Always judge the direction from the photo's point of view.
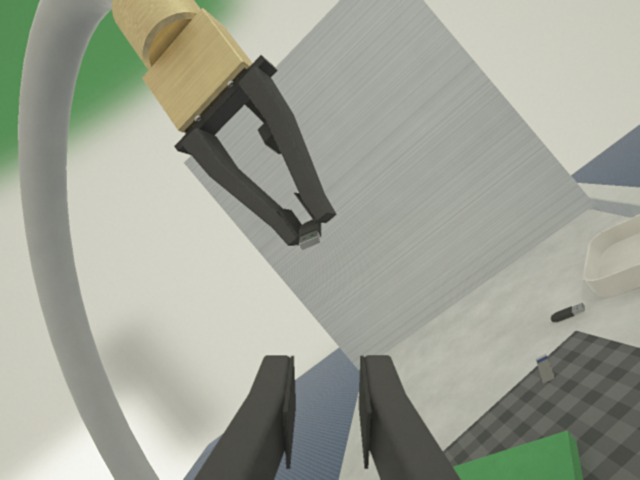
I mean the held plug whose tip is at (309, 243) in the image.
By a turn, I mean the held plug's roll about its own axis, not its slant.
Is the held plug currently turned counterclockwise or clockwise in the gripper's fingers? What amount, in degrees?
18° clockwise
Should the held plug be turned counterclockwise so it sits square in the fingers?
Yes
